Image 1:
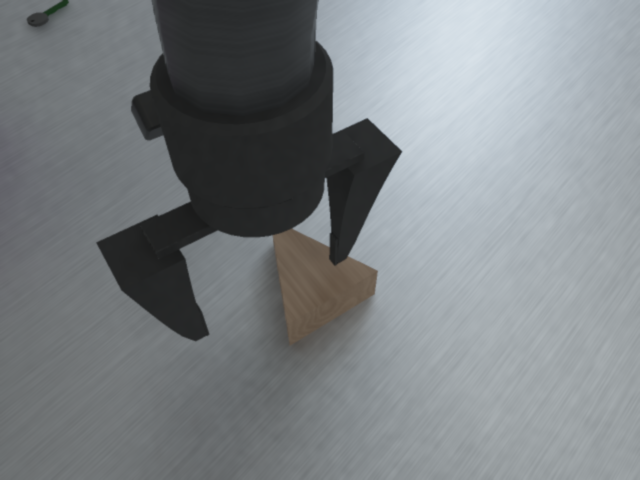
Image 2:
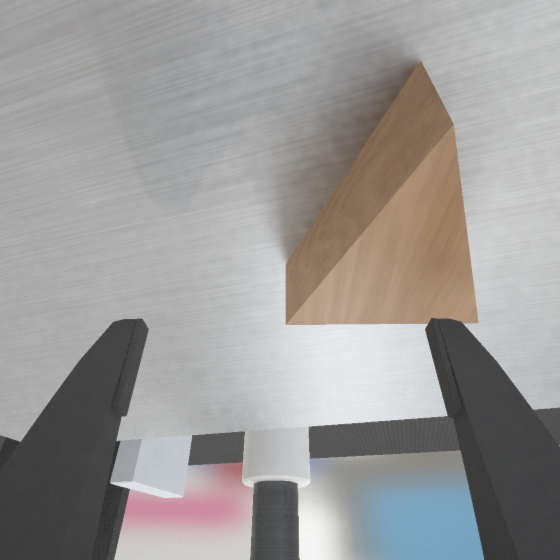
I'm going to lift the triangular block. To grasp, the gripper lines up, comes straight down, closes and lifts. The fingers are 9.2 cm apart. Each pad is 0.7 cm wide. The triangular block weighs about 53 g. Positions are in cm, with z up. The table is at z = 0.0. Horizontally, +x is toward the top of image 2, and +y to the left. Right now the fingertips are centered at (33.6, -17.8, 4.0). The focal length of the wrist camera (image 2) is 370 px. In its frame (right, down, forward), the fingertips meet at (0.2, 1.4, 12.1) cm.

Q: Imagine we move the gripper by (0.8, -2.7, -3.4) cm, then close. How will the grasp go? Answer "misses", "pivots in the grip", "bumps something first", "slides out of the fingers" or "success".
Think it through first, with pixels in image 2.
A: Open fingertips: (233, 231) and (485, 230)
Their height above the table: 0.6 cm
Way in: clear.
The fingers overlap it by 2.5 cm from their tips.
Width at the pads: 5.2 cm
Once gripped, the pads press on it about 25° from head-on.
Weight: about 53 g
Center of mass: (388, 246), 0.2 cm horizontally from the middle of where it's gripped
The pads can hold that.
Answer: success
